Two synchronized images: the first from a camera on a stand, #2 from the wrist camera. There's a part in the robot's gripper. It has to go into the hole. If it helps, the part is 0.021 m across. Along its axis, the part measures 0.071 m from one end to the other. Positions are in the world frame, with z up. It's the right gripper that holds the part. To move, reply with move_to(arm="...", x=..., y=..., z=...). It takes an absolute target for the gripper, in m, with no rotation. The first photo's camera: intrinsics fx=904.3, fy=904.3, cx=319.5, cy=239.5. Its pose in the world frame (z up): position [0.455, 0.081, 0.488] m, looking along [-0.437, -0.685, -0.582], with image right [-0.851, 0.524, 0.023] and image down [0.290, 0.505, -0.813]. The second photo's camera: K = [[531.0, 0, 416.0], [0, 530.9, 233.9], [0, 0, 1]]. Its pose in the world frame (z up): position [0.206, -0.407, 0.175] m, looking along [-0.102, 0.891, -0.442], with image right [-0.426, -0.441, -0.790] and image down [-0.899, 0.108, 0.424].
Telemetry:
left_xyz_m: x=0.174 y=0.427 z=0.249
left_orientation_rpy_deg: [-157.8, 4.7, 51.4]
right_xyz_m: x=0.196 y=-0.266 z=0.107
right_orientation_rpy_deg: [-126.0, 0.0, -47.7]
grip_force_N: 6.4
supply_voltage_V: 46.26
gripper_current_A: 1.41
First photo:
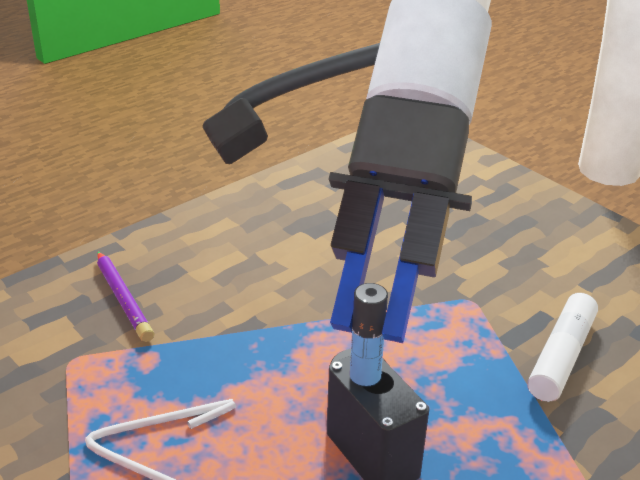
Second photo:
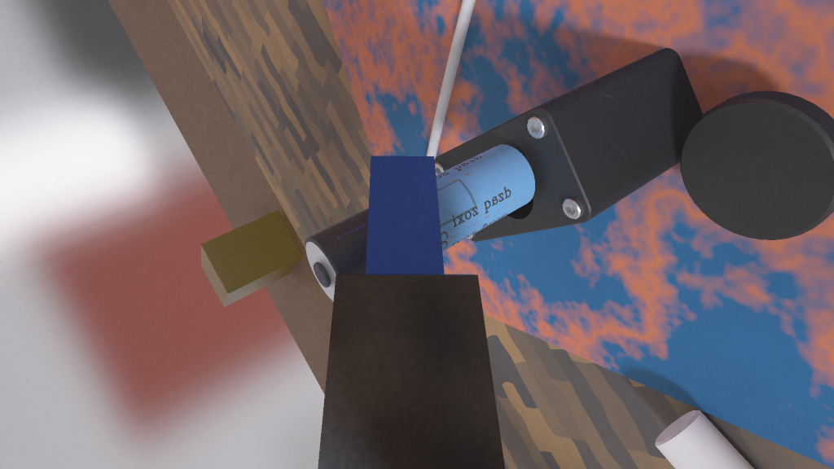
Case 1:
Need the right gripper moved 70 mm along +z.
move_to(arm="right", x=0.196, y=-0.266, z=0.177)
